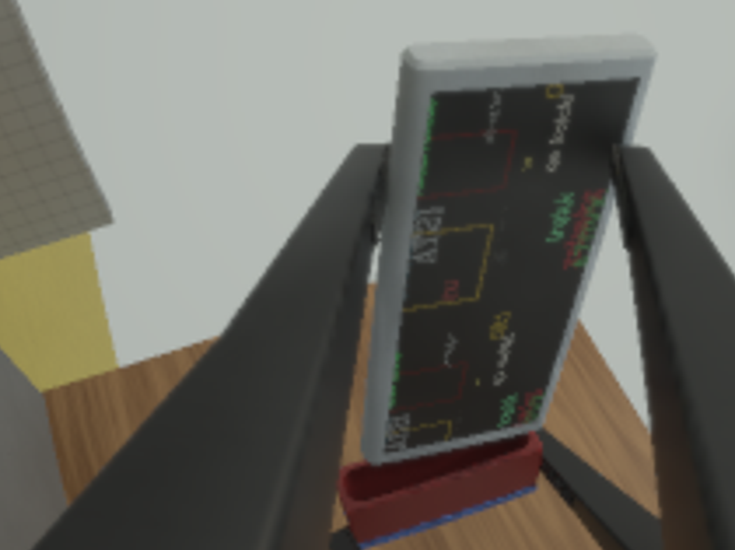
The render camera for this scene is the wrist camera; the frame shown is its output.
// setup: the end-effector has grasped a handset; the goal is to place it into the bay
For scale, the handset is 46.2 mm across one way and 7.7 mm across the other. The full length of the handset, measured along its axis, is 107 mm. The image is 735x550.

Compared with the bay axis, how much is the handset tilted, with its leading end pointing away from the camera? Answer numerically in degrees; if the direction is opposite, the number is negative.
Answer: -6

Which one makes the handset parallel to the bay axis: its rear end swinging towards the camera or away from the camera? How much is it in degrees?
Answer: Towards, 6°

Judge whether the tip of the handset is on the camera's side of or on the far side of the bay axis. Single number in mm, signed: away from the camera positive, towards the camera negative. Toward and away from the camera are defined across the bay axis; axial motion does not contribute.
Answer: 1.8

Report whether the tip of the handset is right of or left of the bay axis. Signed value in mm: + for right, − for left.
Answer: 4.3

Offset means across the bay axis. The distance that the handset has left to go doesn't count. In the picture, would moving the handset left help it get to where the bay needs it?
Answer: Yes

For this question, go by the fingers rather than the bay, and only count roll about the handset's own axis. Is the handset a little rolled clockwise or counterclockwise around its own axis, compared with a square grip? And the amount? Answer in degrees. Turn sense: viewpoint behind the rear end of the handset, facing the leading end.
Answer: Counterclockwise, 23°

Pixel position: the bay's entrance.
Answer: (437, 460)

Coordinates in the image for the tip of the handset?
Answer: (454, 437)

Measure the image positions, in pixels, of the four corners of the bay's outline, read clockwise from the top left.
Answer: (338, 472), (518, 414), (534, 444), (350, 505)

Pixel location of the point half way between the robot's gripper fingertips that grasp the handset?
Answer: (501, 154)

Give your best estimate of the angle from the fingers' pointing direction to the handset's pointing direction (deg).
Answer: 89°

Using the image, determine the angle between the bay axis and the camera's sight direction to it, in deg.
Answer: 28°

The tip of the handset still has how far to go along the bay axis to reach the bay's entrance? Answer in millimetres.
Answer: 8.1 mm

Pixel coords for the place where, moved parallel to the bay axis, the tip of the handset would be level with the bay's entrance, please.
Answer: (454, 453)
